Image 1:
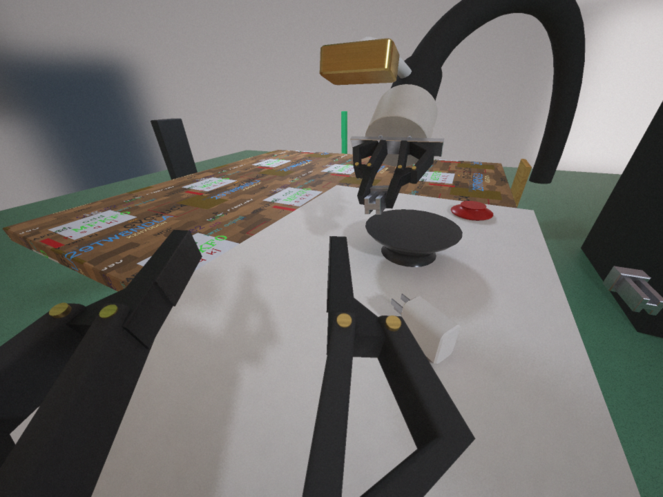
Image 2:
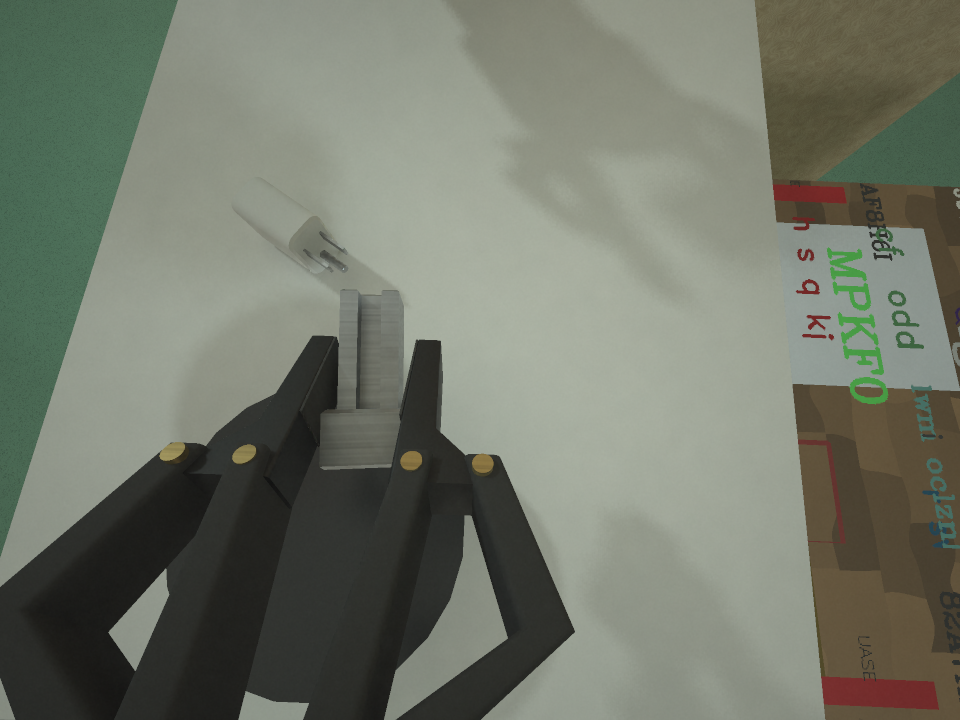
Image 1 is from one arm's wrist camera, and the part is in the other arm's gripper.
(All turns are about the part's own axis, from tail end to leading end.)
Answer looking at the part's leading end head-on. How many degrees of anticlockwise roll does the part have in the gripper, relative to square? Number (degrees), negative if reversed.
6.2
